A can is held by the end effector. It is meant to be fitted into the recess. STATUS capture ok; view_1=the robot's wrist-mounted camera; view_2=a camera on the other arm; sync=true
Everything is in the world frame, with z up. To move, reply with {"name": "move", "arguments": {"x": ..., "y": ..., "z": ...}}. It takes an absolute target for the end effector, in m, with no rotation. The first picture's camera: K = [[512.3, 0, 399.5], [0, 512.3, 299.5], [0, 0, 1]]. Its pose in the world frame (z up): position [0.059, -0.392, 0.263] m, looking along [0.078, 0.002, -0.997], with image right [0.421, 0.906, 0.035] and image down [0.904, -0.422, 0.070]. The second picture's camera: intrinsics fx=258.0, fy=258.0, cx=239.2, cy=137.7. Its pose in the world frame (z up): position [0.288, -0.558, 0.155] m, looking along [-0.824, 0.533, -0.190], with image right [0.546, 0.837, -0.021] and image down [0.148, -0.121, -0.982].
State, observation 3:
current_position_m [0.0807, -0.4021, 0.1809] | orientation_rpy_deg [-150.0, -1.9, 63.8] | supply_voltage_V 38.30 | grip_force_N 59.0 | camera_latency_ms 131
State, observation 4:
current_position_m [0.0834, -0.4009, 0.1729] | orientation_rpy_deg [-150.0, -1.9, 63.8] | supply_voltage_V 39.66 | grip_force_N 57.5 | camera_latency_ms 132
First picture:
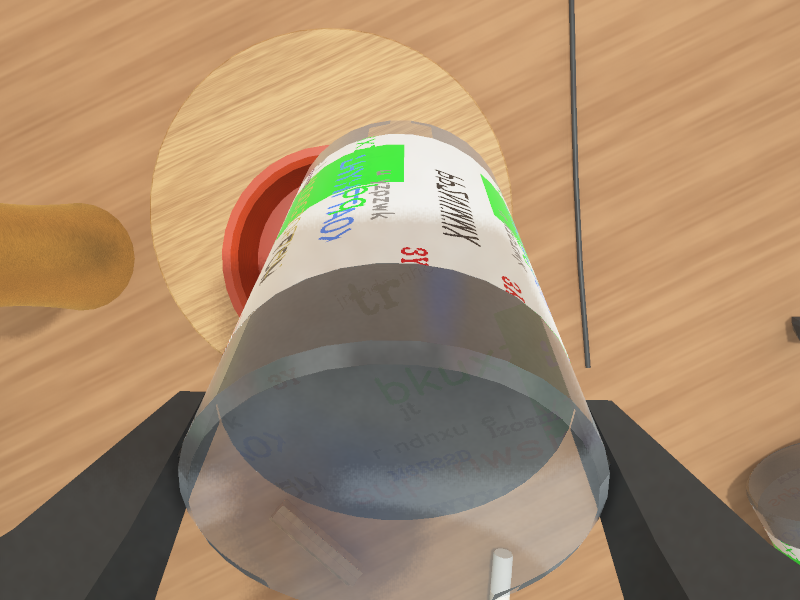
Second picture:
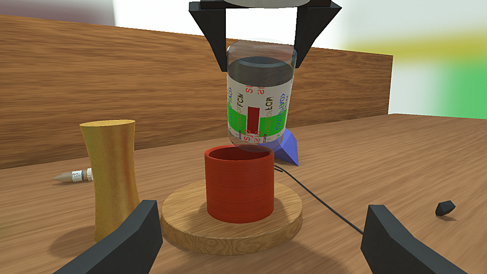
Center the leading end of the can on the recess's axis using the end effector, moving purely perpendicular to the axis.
{"name": "move", "arguments": {"x": 0.0846, "y": -0.4250, "z": 0.1729}}
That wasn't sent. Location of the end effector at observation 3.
[0.0807, -0.4021, 0.1809]
